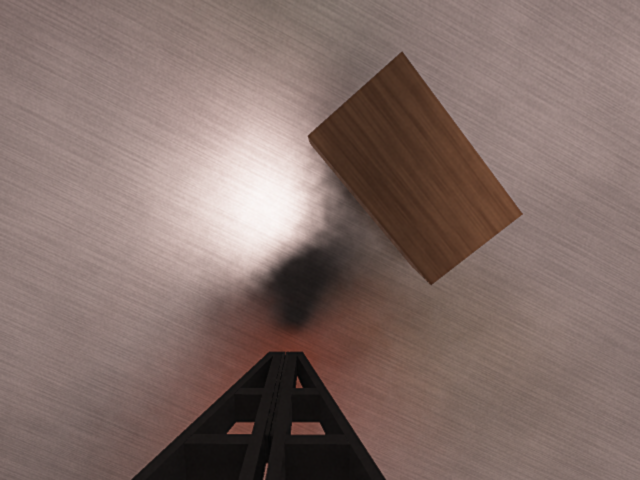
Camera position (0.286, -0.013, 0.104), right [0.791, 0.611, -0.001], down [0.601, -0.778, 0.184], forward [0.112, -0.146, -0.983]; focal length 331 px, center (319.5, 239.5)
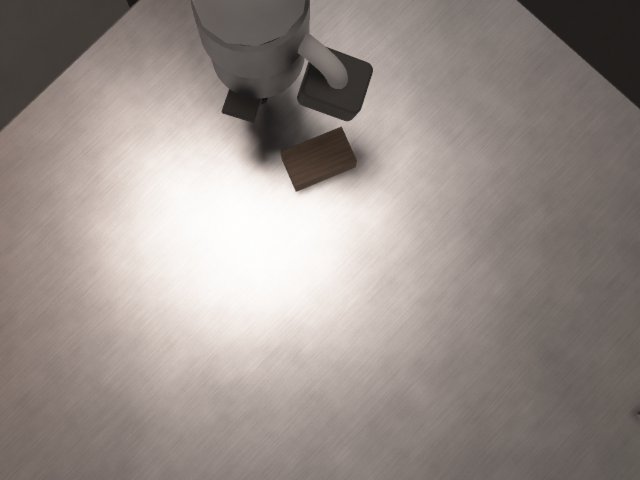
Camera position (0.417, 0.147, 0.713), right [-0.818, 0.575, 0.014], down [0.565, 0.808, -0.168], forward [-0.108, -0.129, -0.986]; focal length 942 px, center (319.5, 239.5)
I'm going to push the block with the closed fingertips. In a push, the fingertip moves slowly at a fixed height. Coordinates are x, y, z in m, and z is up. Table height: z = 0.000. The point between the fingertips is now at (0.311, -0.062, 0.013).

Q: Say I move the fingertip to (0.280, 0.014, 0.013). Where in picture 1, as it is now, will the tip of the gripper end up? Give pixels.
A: (367, 79)

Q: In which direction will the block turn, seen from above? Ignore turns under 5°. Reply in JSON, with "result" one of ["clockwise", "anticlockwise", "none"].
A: {"result": "clockwise"}

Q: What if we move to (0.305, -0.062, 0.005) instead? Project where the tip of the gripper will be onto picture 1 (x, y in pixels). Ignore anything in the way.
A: (275, 338)
